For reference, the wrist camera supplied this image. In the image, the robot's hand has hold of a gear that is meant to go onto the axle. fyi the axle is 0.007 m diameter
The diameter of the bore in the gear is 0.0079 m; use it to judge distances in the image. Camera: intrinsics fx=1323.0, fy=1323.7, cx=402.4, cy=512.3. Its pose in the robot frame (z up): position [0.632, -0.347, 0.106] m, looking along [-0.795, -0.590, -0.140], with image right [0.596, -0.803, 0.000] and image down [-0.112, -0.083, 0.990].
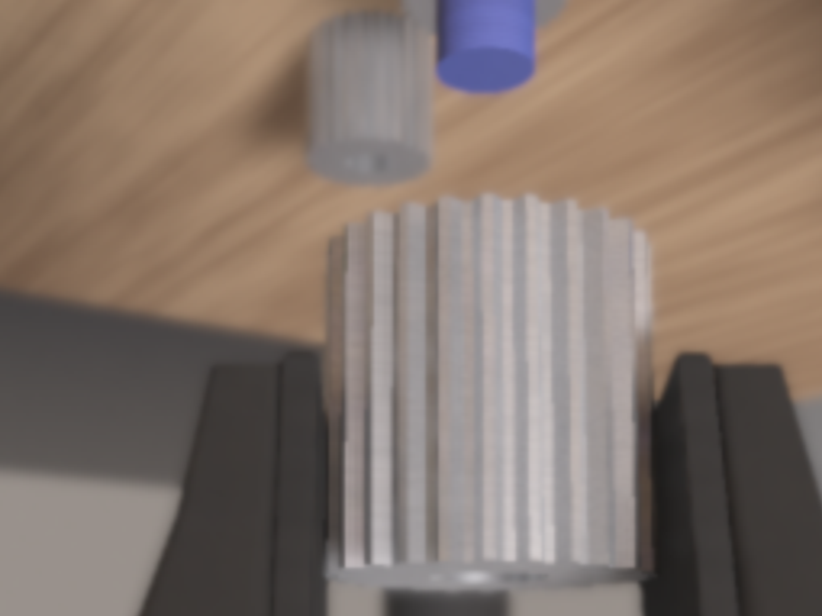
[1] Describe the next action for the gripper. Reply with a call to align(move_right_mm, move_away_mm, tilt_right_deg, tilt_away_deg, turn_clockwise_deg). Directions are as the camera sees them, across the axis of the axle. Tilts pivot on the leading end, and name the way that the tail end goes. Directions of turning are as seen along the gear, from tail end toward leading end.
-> align(0.1, -0.2, 0, 0, 0)

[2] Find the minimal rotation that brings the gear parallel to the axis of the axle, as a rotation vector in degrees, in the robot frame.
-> [0, 0, 0]

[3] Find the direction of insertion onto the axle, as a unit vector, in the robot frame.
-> [0.00, 0.00, -1.00]

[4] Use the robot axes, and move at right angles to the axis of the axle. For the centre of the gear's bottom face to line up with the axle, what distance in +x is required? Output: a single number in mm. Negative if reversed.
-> 0
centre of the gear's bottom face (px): (486, 254)
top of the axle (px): (485, 71)
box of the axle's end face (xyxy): [435, 47, 535, 93]
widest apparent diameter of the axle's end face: 100 px
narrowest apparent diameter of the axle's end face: 47 px
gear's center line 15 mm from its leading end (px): (487, 468)
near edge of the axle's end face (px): (485, 47)
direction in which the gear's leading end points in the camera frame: [0.00, -0.99, 0.14]
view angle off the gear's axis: 71°
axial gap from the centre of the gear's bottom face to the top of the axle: 13 mm
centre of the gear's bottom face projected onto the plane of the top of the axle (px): (484, 72)
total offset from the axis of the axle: 0 mm
